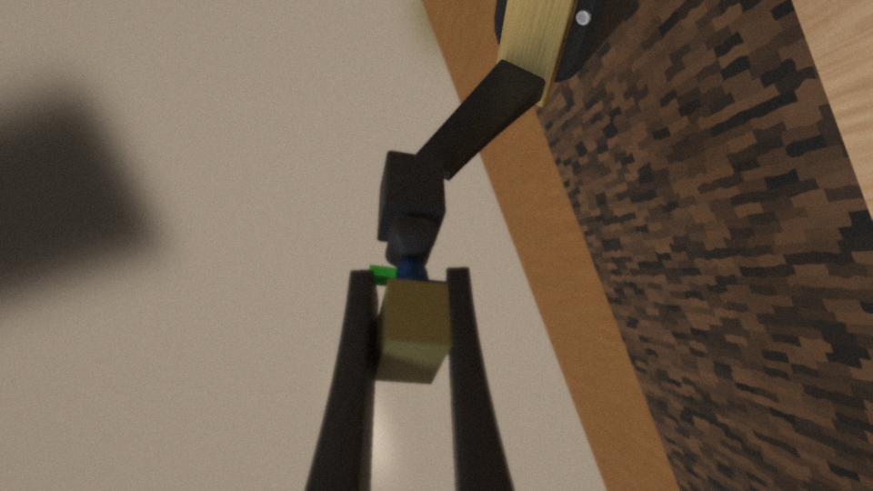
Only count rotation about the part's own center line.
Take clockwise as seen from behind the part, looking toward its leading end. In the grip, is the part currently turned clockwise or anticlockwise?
clockwise

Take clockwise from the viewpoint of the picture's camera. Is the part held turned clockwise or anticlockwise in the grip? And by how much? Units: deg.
13° clockwise
